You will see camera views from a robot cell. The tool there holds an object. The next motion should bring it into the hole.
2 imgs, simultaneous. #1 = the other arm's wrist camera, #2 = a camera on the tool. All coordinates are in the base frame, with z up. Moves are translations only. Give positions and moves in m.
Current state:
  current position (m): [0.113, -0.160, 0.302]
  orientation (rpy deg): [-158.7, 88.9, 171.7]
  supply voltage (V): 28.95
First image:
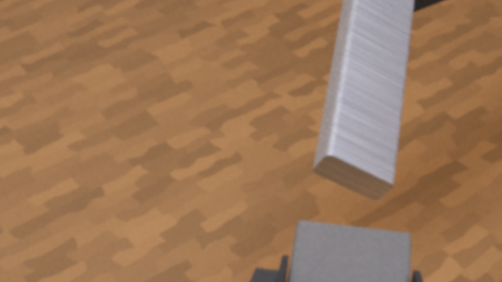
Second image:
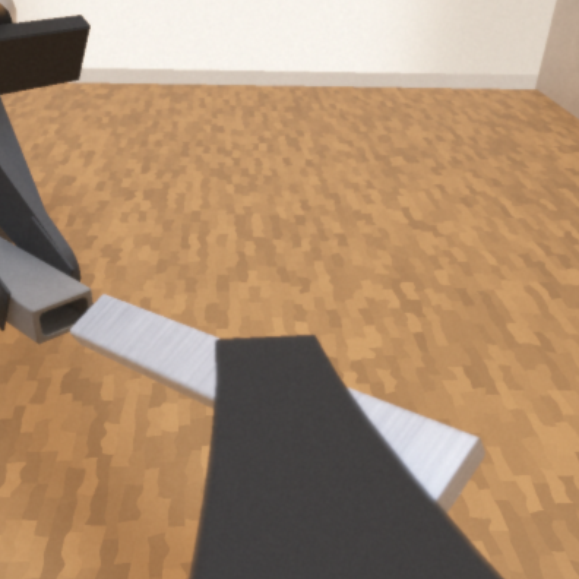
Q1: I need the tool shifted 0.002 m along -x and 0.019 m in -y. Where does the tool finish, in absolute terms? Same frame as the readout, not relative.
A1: [0.111, -0.179, 0.302]
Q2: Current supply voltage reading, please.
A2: 28.95 V
